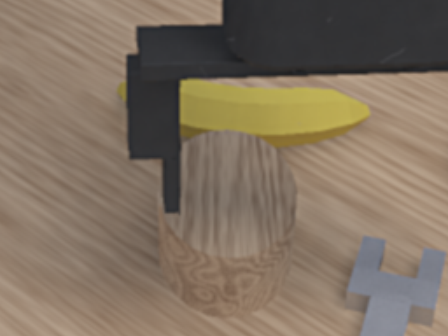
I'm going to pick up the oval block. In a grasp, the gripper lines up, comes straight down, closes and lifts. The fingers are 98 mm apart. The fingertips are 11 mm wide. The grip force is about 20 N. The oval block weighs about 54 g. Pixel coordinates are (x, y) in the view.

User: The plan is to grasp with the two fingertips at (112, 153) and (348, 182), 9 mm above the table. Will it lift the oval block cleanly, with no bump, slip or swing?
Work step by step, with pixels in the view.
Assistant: Way in: clear.
The fingers overlap it by 19 mm from their tips.
They meet a corner or a slope.
That's too steep for friction to hold.
Answer: No
